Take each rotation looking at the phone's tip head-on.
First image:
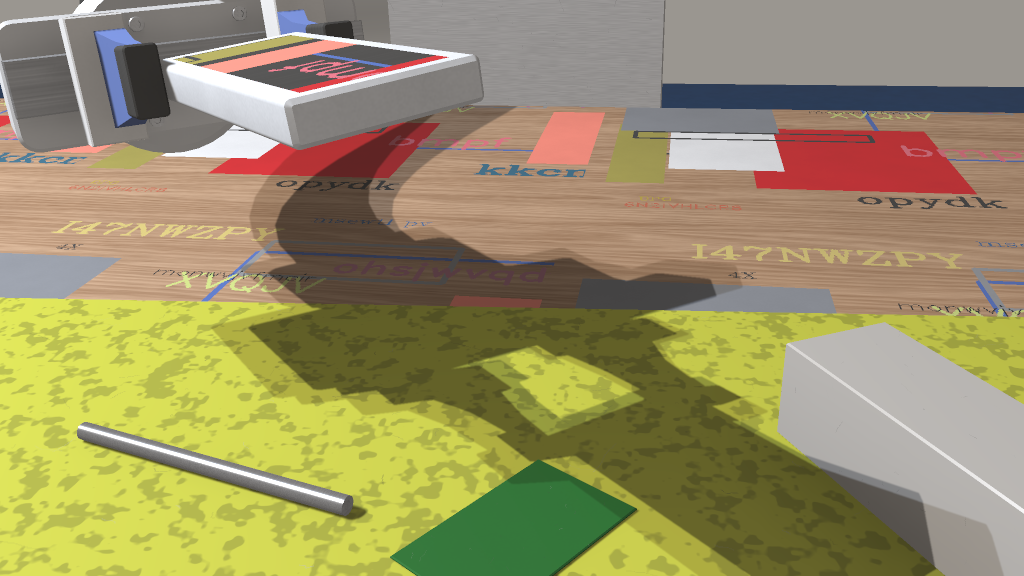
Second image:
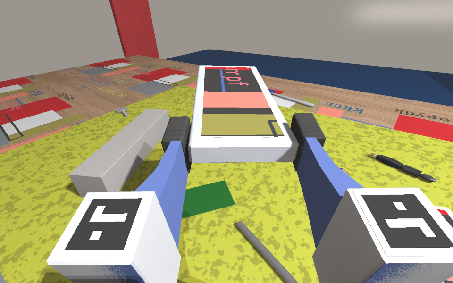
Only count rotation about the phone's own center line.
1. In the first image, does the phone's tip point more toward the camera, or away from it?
Toward
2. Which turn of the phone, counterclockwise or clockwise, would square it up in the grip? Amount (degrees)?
Clockwise, 4 degrees
